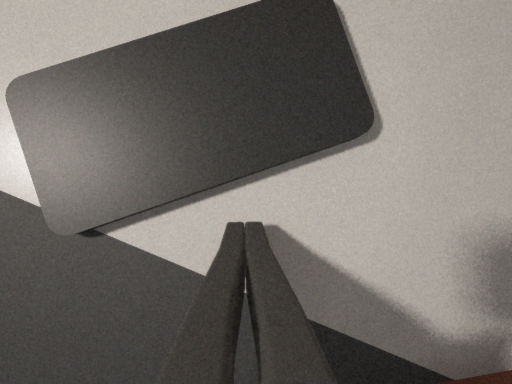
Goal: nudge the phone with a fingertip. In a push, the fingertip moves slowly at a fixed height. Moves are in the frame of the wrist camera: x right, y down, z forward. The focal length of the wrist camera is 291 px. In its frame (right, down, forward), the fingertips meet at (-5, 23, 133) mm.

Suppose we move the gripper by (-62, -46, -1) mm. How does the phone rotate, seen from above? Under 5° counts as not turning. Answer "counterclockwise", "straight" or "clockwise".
clockwise
